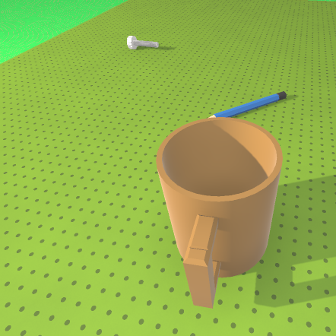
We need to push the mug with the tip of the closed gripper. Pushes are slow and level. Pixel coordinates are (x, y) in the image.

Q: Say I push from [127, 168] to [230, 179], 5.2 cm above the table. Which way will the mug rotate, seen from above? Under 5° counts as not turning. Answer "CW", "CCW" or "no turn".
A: CW
